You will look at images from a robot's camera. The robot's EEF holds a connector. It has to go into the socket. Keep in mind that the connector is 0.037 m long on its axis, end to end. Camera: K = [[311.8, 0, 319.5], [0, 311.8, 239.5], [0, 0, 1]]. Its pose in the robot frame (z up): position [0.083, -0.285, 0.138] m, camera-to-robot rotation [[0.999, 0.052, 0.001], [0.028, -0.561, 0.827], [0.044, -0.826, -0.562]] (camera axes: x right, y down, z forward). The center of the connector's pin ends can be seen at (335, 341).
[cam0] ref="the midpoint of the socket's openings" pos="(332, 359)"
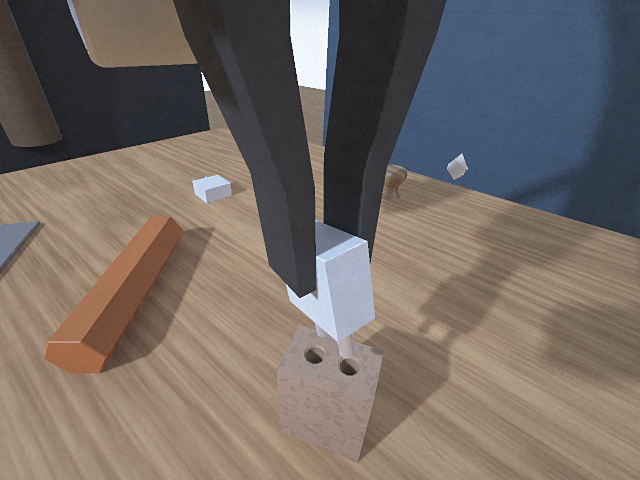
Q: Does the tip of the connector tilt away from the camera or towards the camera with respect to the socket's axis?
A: Towards
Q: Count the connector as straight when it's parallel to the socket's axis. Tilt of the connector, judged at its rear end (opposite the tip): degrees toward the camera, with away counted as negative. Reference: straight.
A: -7°
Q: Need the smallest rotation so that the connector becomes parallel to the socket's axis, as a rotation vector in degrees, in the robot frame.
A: [8, 12, 0]
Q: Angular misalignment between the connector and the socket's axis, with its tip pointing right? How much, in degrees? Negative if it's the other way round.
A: 12
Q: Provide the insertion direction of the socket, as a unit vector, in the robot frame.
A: [0.00, 0.00, -1.00]
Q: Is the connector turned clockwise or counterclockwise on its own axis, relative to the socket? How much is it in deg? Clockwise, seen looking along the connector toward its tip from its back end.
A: 35 deg clockwise
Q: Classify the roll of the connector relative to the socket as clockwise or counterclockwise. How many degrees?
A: 35 deg clockwise
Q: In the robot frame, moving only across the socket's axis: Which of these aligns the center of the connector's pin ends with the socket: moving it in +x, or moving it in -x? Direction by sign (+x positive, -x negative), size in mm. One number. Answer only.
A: -0.3
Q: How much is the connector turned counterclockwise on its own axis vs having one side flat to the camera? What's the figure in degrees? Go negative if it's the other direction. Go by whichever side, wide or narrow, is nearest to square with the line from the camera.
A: 30
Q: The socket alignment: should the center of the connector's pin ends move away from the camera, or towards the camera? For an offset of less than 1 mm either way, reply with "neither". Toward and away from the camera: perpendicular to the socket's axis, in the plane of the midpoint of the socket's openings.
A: neither
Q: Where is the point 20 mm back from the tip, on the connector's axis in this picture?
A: (326, 289)
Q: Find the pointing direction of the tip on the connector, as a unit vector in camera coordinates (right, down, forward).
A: [0.15, 0.89, 0.43]
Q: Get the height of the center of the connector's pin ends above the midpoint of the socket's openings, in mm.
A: 10.1
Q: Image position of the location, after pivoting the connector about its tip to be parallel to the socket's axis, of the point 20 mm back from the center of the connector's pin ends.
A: (340, 295)
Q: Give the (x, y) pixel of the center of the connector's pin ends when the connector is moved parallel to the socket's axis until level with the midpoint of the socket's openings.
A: (333, 361)
